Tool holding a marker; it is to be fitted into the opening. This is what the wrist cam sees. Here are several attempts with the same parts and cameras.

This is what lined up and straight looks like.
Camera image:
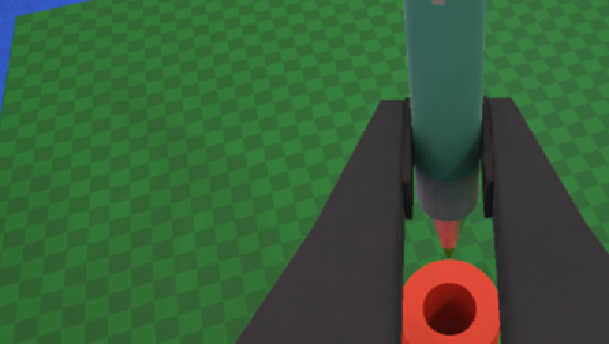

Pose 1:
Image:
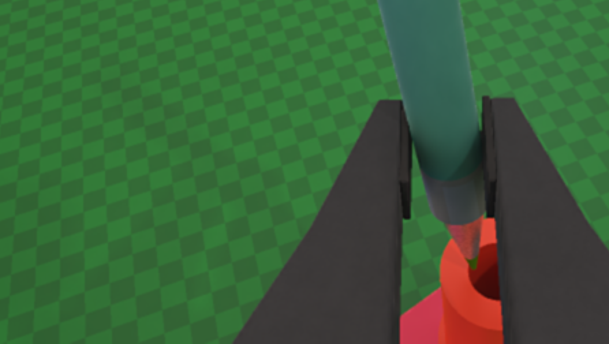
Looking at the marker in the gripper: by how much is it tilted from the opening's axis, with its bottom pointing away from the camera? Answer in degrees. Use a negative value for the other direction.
-5
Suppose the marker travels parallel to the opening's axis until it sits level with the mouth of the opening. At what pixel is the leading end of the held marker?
(473, 271)

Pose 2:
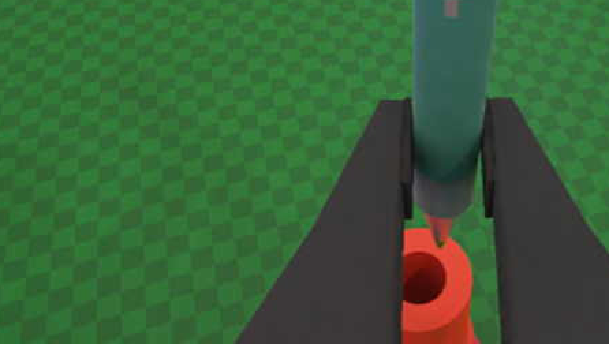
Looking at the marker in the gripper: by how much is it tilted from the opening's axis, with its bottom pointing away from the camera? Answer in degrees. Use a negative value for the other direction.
2
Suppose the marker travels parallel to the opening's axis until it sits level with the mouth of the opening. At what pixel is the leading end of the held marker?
(439, 278)

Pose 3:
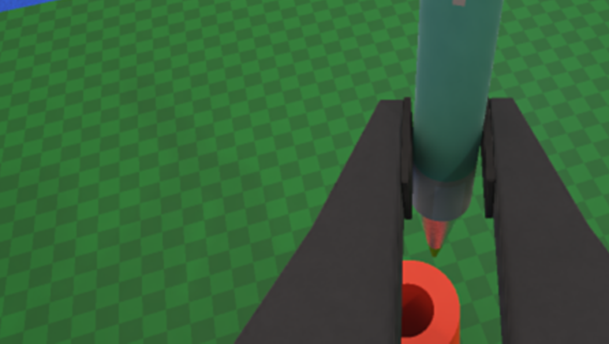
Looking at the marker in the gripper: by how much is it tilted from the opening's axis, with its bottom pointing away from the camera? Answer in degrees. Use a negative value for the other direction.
0
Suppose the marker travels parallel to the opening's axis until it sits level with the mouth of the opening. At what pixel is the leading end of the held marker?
(436, 301)

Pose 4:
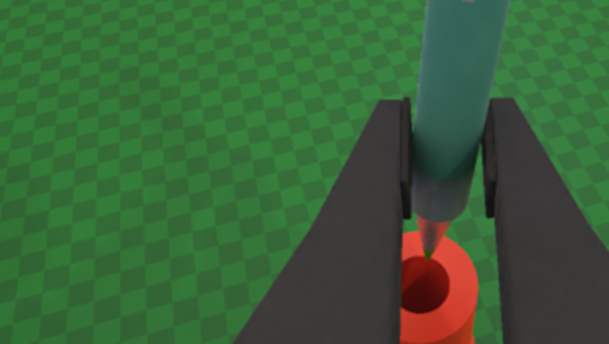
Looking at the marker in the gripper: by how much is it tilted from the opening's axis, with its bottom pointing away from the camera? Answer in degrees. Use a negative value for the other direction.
-1
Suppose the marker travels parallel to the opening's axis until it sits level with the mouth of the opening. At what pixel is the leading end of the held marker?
(427, 266)

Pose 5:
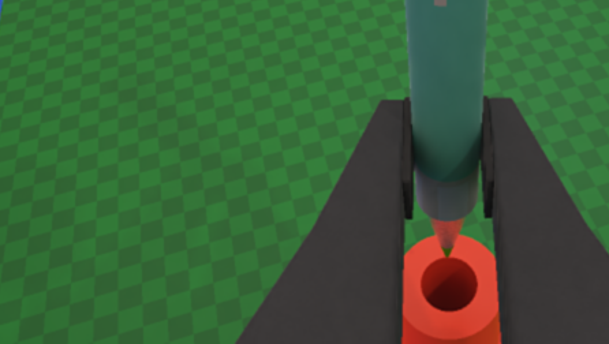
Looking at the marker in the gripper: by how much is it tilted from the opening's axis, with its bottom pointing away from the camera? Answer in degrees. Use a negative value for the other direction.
0
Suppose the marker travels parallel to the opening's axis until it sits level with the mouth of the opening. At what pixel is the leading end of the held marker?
(447, 281)

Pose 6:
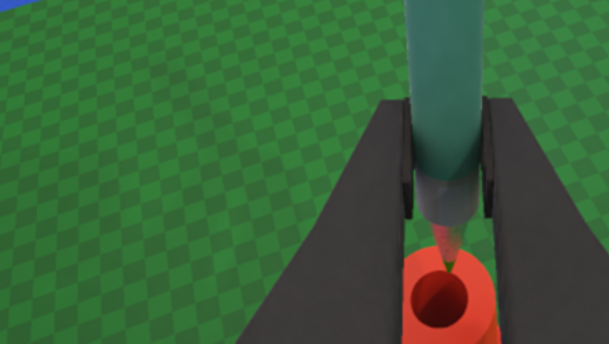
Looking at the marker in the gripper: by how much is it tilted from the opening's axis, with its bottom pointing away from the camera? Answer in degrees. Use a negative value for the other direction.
-7
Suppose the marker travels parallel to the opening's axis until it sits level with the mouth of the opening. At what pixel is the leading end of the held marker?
(453, 293)

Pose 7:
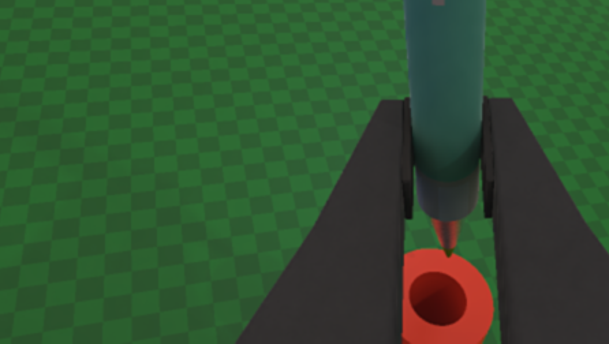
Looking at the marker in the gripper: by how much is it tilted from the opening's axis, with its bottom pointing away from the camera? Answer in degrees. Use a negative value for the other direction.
12
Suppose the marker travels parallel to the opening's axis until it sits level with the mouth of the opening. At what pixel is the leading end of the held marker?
(439, 279)
